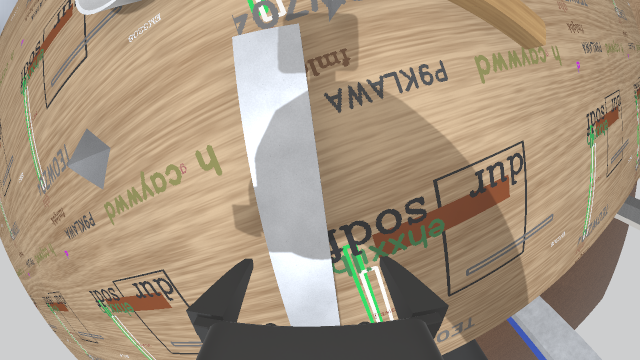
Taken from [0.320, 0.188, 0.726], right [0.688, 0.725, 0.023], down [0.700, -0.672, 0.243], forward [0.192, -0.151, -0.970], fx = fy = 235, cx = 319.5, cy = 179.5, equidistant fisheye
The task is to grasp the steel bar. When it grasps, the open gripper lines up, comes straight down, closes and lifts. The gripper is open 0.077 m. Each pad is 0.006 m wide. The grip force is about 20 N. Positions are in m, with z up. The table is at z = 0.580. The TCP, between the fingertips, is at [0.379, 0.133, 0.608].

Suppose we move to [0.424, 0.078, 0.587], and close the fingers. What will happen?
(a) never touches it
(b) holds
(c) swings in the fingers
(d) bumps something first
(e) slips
c

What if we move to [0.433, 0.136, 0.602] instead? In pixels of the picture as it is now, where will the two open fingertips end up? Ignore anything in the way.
[318, 300] and [421, 291]

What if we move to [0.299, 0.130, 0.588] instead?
[174, 166] and [284, 163]

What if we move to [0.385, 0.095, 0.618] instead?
[223, 305] and [342, 309]
